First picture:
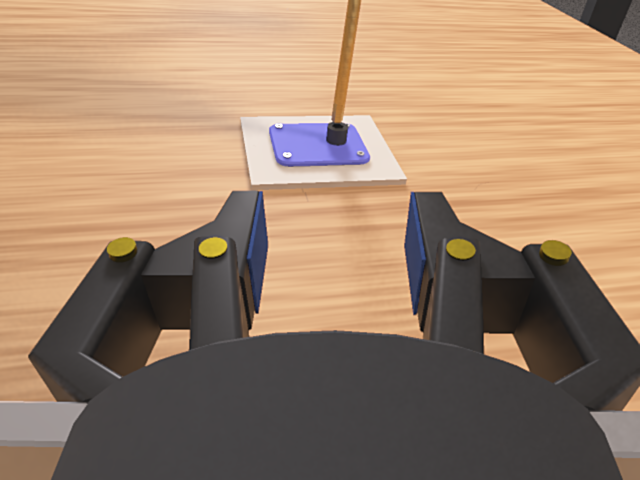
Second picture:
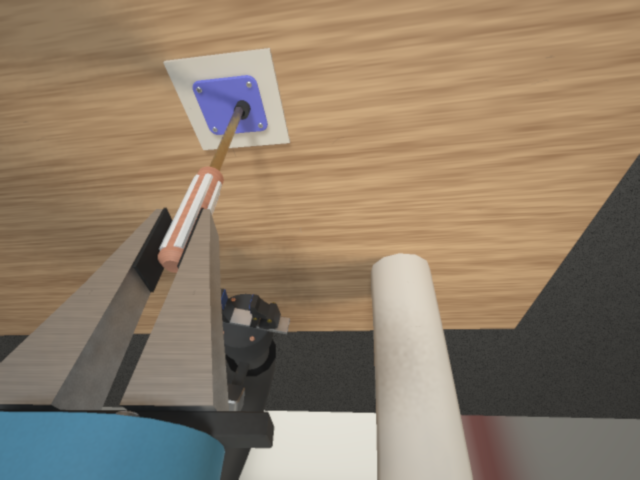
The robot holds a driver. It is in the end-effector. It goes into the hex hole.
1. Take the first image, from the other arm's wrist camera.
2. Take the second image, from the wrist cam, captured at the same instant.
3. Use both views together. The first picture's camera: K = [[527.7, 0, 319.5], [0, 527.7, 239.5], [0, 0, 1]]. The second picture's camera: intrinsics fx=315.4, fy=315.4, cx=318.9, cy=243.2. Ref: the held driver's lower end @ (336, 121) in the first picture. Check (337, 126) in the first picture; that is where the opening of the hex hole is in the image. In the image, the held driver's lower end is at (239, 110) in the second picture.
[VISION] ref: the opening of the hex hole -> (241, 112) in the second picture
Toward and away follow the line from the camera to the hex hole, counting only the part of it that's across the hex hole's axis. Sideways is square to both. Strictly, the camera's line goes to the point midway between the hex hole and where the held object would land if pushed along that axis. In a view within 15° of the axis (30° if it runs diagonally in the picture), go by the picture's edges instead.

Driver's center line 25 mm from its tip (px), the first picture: (343, 73)
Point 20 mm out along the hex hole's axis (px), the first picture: (342, 88)
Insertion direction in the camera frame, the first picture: [-0.08, 0.78, 0.62]
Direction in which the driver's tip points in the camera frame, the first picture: [-0.12, 0.81, 0.58]
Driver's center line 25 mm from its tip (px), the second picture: (232, 126)
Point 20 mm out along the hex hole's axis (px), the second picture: (234, 126)
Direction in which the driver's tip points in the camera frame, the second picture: [0.01, -0.73, 0.69]
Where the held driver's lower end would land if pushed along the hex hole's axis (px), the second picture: (239, 109)
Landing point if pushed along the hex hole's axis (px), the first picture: (336, 123)
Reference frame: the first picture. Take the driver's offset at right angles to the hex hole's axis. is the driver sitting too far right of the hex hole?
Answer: no
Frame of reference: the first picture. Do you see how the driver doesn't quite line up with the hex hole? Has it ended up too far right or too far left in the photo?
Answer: It's ended up too far left.
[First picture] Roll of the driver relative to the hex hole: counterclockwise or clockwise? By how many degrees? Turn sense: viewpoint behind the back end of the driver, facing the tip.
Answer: Unclear from this view: somewhere between 30° clockwise and 0°. A closer look or another angle would help.
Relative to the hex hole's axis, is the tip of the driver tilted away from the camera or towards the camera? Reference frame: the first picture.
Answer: Towards
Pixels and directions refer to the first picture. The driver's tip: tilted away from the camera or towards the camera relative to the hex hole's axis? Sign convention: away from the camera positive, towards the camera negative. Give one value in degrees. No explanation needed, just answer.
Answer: -3
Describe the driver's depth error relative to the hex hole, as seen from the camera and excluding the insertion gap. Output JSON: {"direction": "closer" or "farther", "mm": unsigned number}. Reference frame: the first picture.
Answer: {"direction": "farther", "mm": 2.4}
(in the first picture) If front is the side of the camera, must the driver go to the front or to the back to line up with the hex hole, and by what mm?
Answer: To the front, 2.4 mm.
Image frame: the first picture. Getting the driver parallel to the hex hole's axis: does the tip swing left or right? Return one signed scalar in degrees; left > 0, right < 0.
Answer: -2
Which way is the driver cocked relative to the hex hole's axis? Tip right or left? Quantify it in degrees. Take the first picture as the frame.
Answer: 2° left
